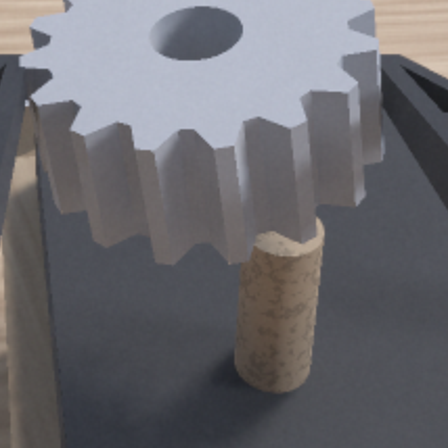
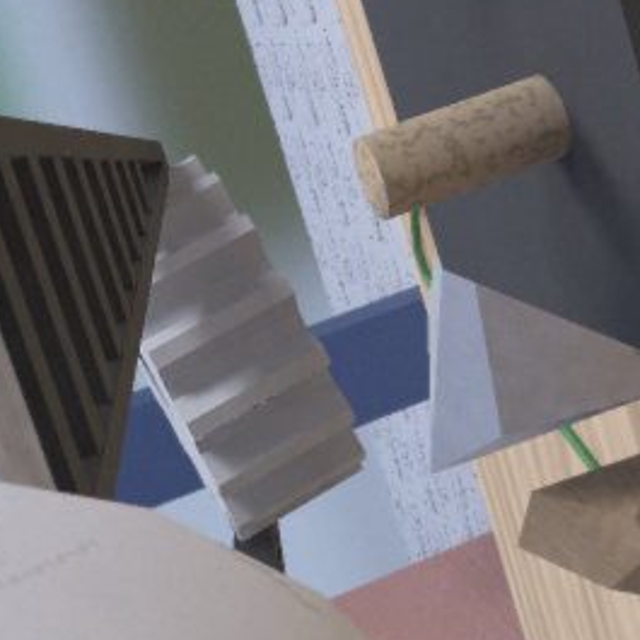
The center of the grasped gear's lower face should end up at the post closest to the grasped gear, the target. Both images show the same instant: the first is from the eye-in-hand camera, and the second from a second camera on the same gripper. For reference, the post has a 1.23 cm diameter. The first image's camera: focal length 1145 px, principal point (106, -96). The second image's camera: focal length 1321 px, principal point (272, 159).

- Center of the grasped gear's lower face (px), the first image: (210, 139)
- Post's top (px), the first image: (283, 228)
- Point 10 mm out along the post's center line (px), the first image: (287, 176)
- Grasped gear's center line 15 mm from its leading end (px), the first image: (198, 54)
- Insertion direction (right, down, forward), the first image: [0.00, 0.90, 0.43]
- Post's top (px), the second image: (370, 179)
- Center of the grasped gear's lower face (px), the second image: (272, 311)
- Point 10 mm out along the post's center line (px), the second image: (304, 202)
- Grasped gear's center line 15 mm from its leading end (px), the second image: (176, 365)
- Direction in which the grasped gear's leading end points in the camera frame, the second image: [0.86, -0.46, 0.19]
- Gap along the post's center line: 19.3 mm
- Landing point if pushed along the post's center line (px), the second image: (400, 264)
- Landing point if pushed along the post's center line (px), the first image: (205, 242)
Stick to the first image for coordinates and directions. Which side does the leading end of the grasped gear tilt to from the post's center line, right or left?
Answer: Right
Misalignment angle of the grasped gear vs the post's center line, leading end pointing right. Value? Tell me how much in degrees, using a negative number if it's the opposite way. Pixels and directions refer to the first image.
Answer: 8
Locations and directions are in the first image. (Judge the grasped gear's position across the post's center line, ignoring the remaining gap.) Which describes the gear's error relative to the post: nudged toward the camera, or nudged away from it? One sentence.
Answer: It's nudged toward the camera.
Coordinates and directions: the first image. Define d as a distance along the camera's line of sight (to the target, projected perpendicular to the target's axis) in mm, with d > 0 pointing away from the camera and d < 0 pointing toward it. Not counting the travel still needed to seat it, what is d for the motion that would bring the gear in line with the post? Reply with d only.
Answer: 5.1
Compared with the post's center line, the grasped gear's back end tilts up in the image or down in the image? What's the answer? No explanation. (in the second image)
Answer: Down
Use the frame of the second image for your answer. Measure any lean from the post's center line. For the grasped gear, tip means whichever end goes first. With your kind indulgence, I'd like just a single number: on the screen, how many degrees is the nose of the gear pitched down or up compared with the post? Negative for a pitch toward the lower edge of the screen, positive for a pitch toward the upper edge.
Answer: +9°
